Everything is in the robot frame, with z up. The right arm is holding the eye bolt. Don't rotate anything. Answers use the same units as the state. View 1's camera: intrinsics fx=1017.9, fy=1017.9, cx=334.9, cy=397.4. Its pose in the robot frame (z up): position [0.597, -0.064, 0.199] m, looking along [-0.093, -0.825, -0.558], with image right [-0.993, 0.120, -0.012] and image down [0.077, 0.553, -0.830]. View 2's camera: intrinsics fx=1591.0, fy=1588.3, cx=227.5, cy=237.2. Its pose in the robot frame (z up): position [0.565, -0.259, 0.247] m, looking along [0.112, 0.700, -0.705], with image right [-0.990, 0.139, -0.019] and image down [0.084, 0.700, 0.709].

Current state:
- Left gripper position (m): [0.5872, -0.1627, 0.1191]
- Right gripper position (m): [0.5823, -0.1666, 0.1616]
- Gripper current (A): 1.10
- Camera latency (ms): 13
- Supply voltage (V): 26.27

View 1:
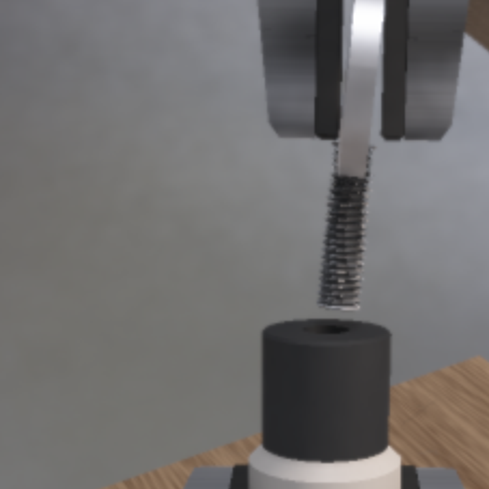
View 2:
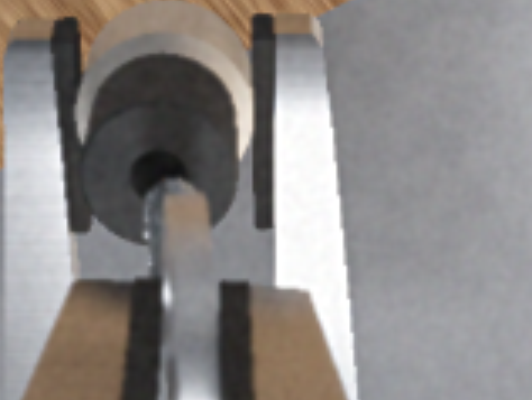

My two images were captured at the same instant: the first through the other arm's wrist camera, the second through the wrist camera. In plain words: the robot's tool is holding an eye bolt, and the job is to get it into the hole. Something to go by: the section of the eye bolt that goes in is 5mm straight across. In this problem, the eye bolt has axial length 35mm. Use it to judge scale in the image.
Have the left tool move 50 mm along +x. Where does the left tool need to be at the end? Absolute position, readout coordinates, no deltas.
[0.6372, -0.1627, 0.1191]
